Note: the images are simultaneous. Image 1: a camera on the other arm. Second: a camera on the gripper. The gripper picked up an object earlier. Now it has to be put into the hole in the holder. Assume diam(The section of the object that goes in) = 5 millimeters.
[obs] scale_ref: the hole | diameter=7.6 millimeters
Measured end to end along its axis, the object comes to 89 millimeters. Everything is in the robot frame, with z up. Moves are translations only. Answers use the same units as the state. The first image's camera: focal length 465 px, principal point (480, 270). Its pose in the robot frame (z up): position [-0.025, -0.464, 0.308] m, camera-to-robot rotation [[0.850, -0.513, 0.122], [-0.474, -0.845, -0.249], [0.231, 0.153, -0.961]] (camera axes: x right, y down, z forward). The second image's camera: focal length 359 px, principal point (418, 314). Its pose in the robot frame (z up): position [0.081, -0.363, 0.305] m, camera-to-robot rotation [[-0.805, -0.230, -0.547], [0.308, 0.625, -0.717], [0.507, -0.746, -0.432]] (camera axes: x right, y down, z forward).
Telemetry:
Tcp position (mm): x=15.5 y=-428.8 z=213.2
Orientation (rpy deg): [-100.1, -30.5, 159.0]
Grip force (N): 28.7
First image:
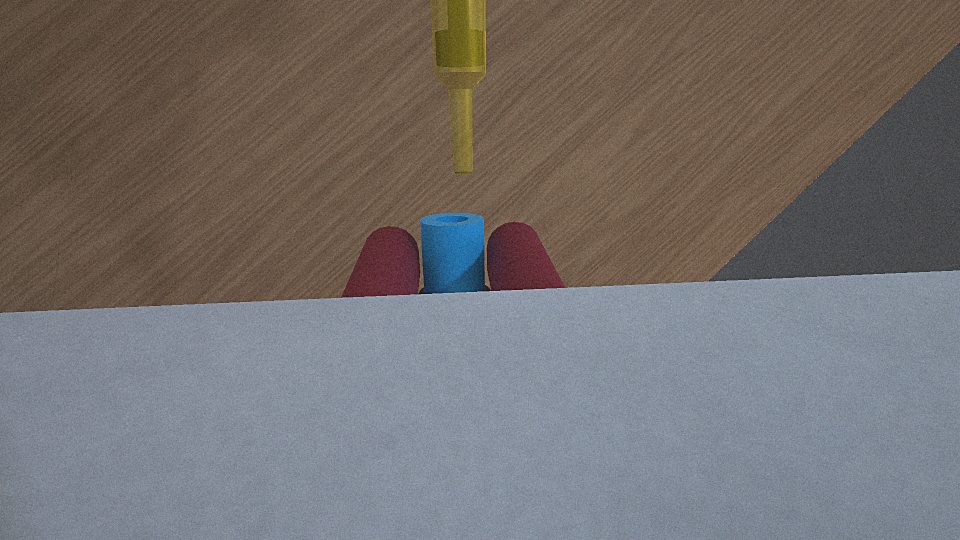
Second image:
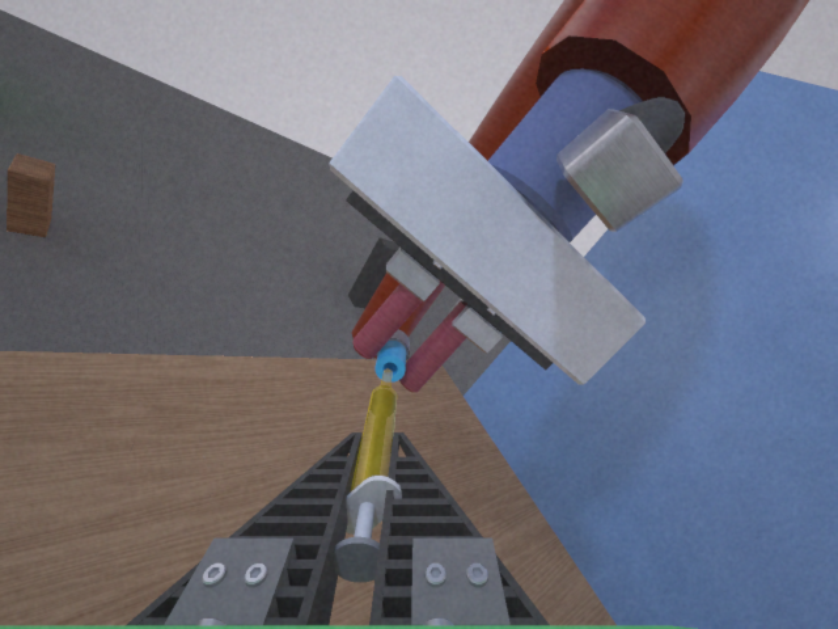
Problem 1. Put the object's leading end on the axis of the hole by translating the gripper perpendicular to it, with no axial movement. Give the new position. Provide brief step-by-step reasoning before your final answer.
Now at x=15.5 y=-428.8 z=213.2
Move by x=-1.8 y=1.5 z=-3.4
x: 15.5 - 1.8 = 13.7
y: -428.8 + 1.5 = -427.3
z: 213.2 - 3.4 = 209.8
So: x=13.7 y=-427.3 z=209.8
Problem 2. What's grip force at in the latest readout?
28.7 N
